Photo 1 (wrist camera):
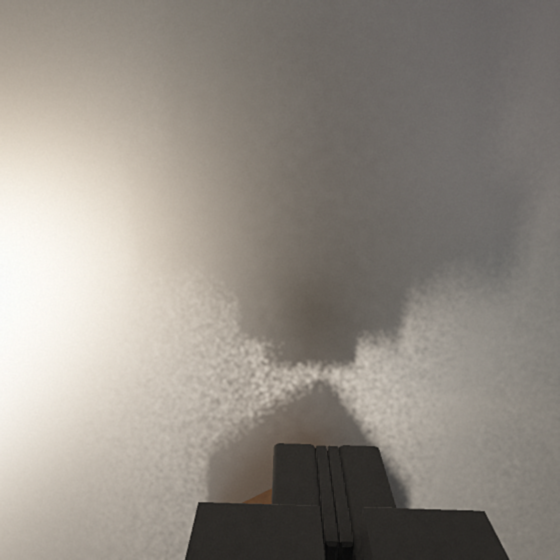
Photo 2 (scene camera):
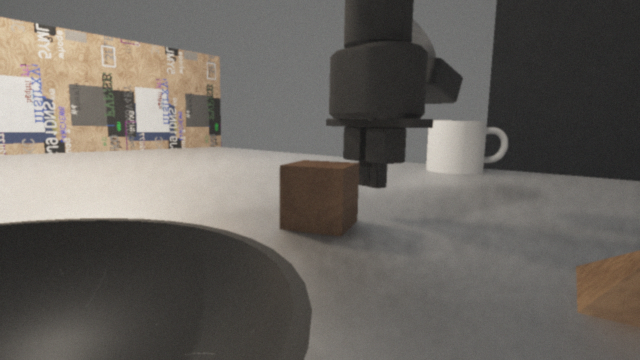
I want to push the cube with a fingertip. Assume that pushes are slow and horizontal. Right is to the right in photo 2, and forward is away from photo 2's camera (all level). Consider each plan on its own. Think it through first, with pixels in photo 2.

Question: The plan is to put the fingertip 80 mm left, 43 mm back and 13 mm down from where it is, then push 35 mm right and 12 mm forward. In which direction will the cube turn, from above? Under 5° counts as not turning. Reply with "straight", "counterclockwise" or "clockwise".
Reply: Center of mass: [321, 194]
Path: [256, 214] to [311, 211]
The line of the push goes through the center of mass.
The fingertip meets that side 38° from head-on, so it slides along it, and the force ends up right of the center of mass.
That turns it counterclockwise.
Answer: counterclockwise

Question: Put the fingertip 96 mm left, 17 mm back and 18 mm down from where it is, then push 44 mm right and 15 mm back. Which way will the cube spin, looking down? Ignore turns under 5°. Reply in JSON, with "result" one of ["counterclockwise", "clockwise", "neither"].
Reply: Center of mass: [321, 194]
Path: [240, 211] to [300, 217]
Looking along the push, its line passes 8 mm right of the center of mass.
Pushing on the right turns it counterclockwise.
Answer: {"result": "counterclockwise"}

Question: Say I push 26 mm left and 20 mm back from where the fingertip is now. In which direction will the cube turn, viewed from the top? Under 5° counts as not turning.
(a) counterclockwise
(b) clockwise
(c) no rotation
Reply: Center of mass: [321, 194]
Path: [371, 186] to [338, 189]
The line of the push goes through the center of mass.
The fingertip meets that side 34° from head-on, so it slides along it, and the force ends up left of the center of mass.
That turns it clockwise.
Answer: b

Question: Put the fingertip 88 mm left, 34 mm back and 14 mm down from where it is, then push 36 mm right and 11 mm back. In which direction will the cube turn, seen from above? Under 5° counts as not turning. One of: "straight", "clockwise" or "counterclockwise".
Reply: Center of mass: [321, 194]
Path: [248, 212] to [300, 217]
Looking along the push, its line passes 19 mm right of the center of mass.
Pushing on the right turns it counterclockwise.
Answer: counterclockwise

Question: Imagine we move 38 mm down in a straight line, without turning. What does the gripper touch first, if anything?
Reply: Path of the gripper's tip: [371, 186] to [370, 234]
Height above the table: 23 mm to -14 mm
After 23 mm, a finger hits the table at [376, 215].
Answer: The table
